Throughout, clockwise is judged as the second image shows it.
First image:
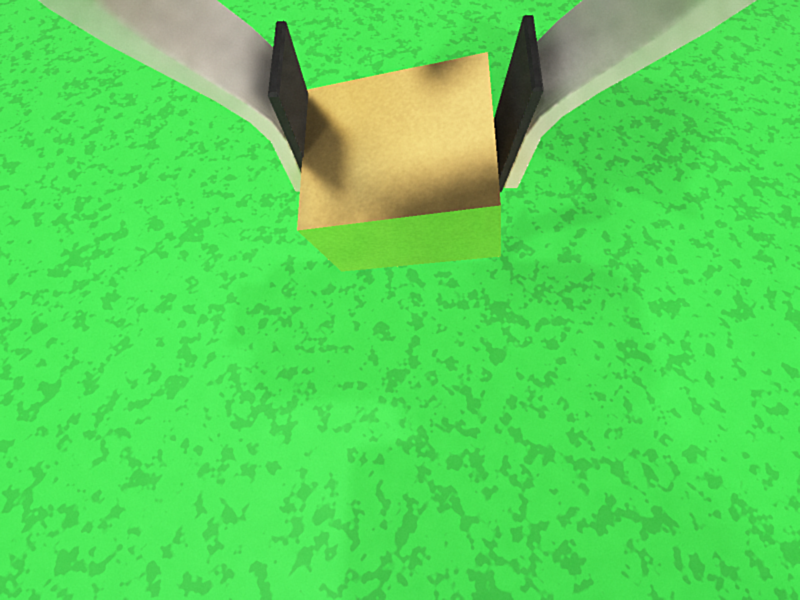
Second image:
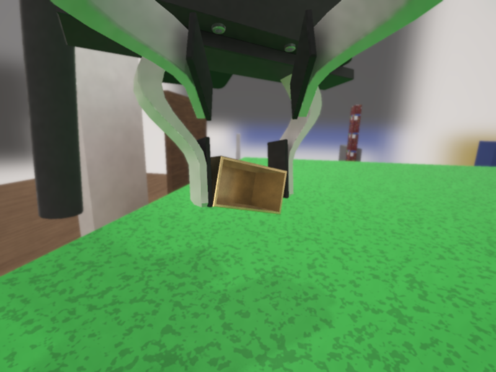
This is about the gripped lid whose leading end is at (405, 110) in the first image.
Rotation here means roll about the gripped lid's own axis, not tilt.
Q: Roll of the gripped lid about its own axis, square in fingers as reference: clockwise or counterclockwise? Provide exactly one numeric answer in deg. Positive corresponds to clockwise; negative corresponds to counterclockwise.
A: 12
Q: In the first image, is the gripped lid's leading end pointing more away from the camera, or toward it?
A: away
